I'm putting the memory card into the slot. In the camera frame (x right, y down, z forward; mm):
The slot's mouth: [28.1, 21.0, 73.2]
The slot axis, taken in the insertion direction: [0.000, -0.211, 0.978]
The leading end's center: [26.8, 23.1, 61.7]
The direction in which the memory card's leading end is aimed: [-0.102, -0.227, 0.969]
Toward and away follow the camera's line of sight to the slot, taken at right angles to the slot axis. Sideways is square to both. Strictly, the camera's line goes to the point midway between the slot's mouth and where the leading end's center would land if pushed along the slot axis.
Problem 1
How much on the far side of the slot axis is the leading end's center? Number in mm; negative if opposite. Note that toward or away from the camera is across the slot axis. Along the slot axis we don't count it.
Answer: -1.1
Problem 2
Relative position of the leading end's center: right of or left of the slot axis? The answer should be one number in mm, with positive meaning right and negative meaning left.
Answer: -0.8
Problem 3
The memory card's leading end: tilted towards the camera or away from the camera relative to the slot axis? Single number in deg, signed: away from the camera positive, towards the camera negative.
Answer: -4
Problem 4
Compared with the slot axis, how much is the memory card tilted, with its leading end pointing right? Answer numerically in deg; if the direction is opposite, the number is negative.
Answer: -4
